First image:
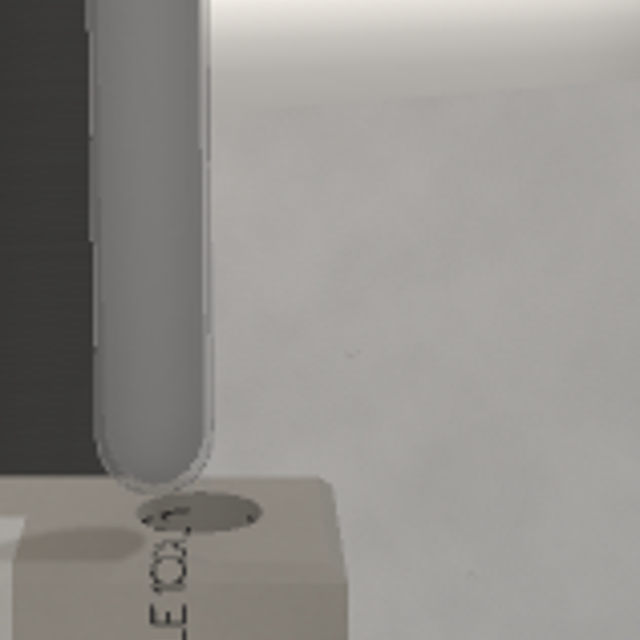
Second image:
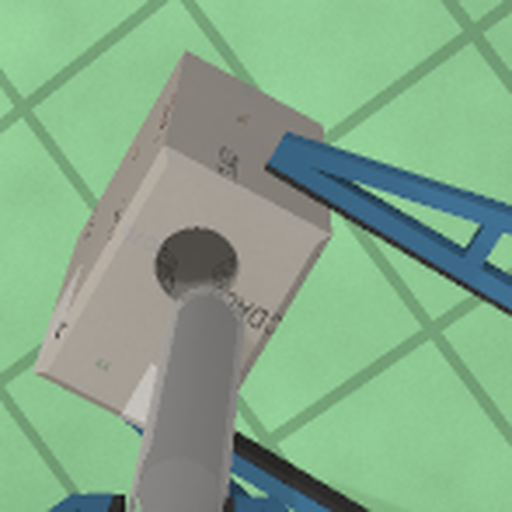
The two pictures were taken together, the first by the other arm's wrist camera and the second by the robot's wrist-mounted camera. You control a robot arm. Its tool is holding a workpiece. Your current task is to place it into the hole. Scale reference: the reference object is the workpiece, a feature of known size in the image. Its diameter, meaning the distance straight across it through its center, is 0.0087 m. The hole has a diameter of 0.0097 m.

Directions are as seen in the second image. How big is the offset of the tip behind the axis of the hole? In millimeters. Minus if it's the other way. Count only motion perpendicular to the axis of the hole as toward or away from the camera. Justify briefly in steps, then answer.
The second image: tip at (208,312), hole at (196,267)
The first image: tip at (155,492), hole at (199,511)
Let g be the gap along the axis, d the offset away from the second image's camera, and s the offset to the right in the second image
s ≈ 2.0 mm
In the second image it looks 4.9 mm out along the axis: 0.35 g + 0.94 d - 0.01 s = 4.9
In the first image it looks 1.5 mm out along the axis: 0.95 g - 0.12 d - 0.3 s = 1.5
Solving: g = 2.7 mm, d = 4.2 mm
Answer: 4.2
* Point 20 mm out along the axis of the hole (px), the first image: (198,256)
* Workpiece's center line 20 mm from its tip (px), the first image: (151,228)
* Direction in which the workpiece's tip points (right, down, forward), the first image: [0.01, 0.99, 0.13]
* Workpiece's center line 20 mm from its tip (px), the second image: (196,385)
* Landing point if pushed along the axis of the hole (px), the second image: (209,303)
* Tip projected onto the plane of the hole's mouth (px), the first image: (155,526)

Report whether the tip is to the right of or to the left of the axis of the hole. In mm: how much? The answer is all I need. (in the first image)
3.3 mm left
